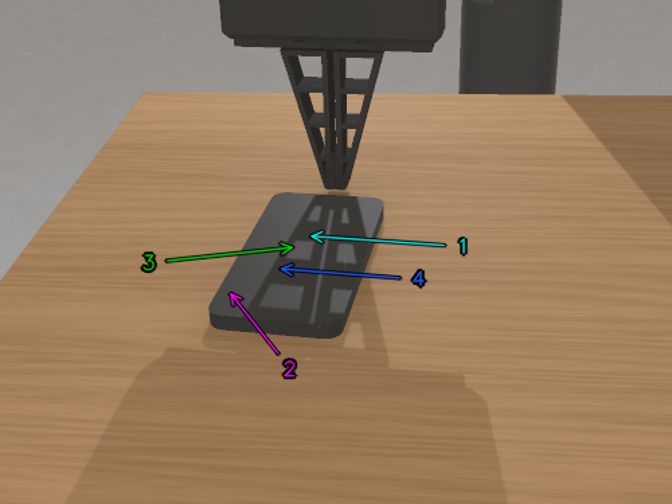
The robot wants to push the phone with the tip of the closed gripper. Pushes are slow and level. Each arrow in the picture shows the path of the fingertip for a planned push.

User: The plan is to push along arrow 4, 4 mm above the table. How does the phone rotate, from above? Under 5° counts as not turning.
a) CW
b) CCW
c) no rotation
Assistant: a
